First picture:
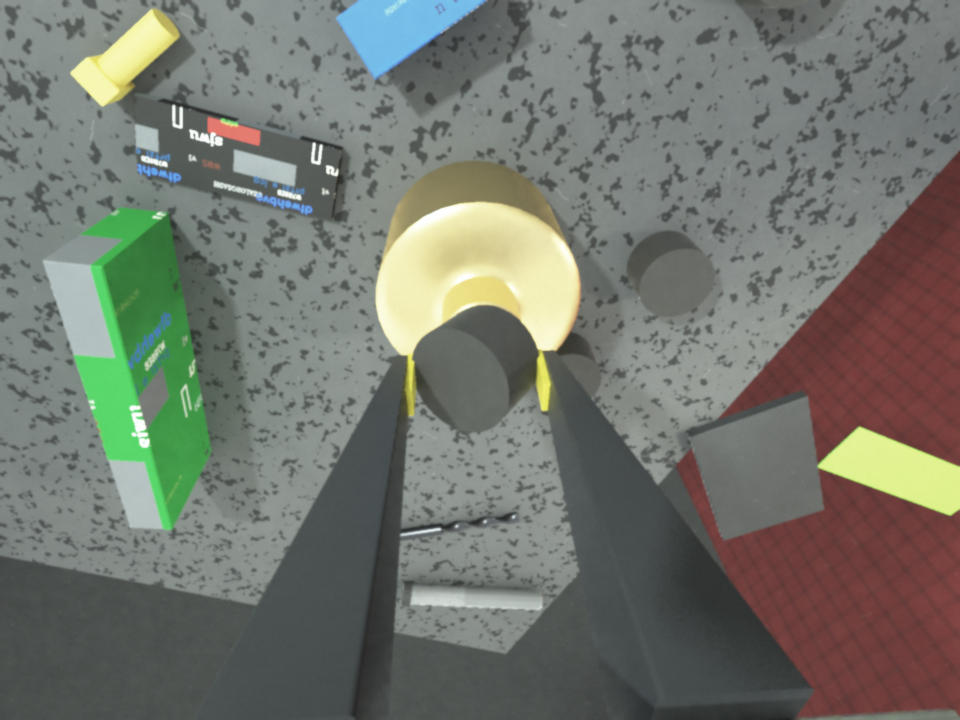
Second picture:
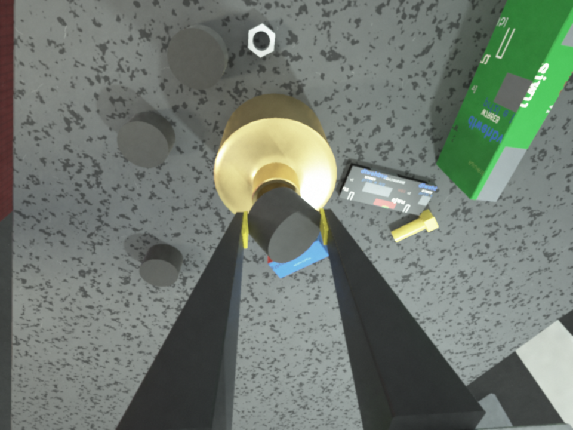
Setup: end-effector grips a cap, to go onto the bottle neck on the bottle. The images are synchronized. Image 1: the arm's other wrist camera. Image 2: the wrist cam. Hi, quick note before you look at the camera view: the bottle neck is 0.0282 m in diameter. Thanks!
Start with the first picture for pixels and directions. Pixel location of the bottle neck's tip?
(483, 339)
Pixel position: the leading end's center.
(492, 353)
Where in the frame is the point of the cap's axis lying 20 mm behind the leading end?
(460, 380)
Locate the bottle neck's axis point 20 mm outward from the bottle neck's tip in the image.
(486, 374)
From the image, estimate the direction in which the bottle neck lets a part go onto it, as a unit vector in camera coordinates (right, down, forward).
[-0.05, -0.57, 0.82]
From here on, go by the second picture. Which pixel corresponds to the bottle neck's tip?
(276, 200)
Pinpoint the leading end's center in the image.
(272, 213)
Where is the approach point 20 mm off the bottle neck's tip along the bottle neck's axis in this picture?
(277, 221)
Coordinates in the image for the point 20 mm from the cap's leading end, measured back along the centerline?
(294, 235)
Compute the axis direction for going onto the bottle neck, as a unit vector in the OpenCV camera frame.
[-0.05, -0.57, 0.82]
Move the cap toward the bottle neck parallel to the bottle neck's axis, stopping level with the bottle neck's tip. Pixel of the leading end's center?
(272, 202)
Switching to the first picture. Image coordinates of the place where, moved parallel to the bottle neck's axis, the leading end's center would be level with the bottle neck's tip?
(490, 335)
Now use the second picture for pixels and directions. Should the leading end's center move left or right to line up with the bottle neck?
right
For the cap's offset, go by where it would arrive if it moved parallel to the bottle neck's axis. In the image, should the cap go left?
No
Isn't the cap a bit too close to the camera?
No
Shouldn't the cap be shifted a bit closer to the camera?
Yes
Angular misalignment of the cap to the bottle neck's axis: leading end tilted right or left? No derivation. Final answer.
left
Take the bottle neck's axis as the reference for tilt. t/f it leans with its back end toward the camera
false
